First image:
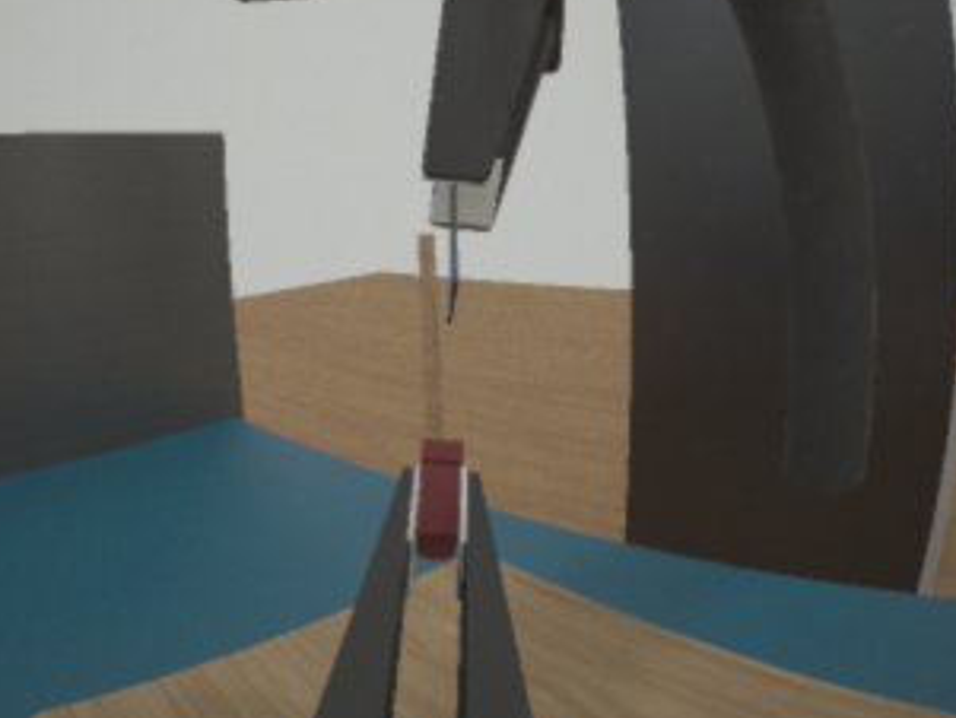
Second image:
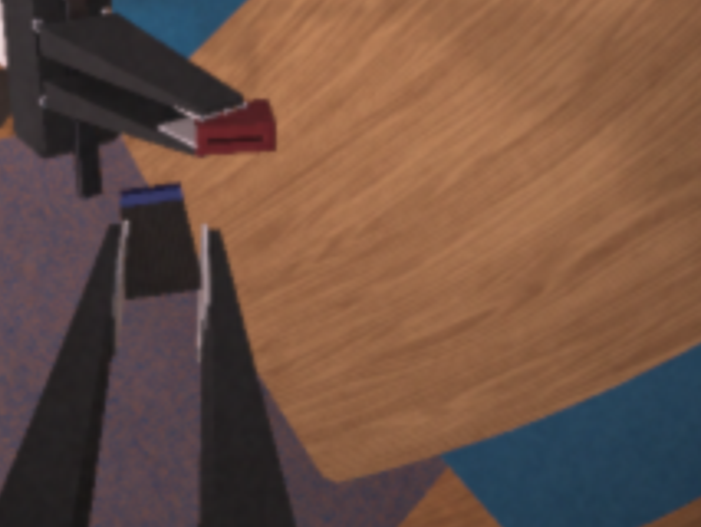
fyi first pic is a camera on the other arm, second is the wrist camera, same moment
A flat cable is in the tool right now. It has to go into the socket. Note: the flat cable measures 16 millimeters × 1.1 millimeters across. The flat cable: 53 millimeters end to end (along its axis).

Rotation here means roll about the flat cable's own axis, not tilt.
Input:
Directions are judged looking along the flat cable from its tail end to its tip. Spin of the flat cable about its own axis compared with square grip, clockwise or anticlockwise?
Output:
anticlockwise
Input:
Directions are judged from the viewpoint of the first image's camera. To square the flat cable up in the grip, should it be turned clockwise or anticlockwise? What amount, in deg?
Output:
10° anticlockwise
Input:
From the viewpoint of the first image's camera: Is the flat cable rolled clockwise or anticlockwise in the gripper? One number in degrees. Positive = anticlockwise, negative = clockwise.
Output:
-10
